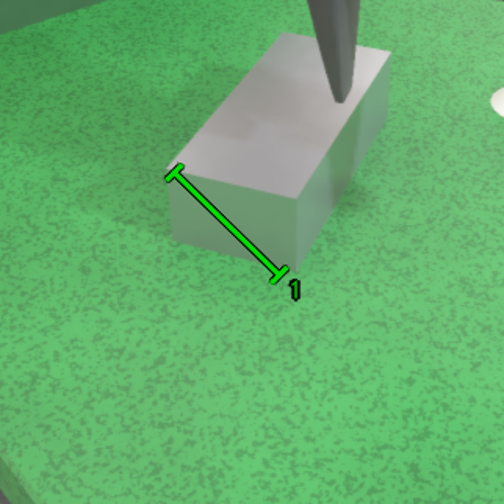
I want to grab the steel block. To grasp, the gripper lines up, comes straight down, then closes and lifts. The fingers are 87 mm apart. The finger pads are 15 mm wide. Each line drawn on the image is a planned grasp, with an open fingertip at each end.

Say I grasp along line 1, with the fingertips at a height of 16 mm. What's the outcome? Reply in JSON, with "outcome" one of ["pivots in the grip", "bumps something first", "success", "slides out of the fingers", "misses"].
{"outcome": "slides out of the fingers"}
